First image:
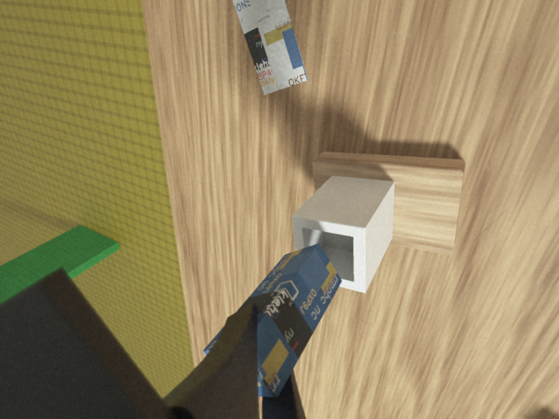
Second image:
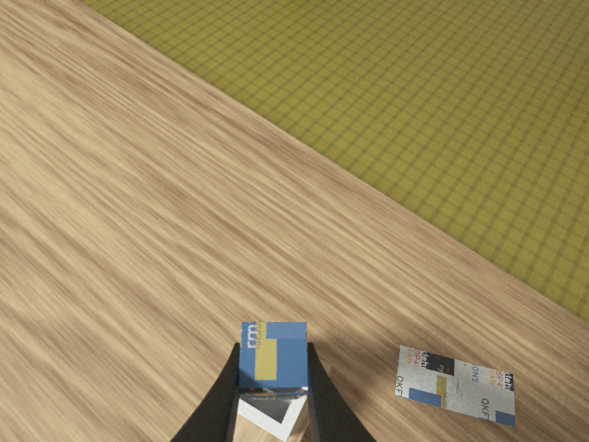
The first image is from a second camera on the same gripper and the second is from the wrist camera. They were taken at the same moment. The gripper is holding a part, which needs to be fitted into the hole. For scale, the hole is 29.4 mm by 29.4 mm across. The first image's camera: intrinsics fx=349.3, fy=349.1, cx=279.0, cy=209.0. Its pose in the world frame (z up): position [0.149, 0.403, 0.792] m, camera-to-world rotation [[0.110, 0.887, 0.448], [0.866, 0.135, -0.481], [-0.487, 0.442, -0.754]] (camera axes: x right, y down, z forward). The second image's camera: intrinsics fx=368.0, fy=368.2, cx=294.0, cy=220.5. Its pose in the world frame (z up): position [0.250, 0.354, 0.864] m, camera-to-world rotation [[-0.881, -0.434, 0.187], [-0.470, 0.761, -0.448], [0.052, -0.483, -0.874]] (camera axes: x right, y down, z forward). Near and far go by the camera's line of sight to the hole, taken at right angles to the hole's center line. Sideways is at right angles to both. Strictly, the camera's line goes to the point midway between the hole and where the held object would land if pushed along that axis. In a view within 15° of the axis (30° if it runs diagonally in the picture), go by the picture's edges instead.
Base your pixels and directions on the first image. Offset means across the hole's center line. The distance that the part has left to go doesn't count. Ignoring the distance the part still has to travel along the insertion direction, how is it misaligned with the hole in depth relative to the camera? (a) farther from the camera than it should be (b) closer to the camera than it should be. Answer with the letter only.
a
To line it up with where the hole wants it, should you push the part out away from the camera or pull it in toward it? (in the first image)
Pull in
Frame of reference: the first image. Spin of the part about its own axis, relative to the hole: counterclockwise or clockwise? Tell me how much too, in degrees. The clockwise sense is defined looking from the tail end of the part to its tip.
Counterclockwise, 29.0°
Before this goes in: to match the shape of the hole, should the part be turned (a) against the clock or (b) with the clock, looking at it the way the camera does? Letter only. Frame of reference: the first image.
b
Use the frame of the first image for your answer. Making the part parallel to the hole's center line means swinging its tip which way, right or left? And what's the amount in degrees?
Right, 0.8°
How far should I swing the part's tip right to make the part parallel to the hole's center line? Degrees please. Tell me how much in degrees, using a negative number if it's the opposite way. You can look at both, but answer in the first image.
0.8
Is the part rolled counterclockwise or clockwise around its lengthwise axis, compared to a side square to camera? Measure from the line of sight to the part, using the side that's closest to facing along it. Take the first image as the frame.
Clockwise
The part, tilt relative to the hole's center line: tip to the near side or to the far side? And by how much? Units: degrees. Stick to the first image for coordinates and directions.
Far side, 1.2°
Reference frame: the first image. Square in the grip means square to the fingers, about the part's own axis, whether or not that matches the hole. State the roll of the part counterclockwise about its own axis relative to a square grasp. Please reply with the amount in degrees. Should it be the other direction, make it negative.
0.0
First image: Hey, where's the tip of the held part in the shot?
[313, 267]
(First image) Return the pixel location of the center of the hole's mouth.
[328, 254]
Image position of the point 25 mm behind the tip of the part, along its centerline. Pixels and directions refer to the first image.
[292, 296]
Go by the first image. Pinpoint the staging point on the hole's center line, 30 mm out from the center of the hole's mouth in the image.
[304, 287]
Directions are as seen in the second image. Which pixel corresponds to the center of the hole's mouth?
[270, 382]
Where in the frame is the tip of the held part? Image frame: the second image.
[273, 374]
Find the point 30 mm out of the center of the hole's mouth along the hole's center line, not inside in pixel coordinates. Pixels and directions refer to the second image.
[270, 376]
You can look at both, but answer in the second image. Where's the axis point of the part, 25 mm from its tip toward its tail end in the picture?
[273, 369]
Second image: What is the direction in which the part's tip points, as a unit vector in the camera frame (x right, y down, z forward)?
[-0.05, 0.46, 0.89]
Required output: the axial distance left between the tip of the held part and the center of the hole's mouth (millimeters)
13.3 mm
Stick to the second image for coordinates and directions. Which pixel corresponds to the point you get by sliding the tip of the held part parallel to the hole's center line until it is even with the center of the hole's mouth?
[273, 377]
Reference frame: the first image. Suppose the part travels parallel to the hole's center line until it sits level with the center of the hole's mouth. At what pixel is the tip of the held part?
[322, 253]
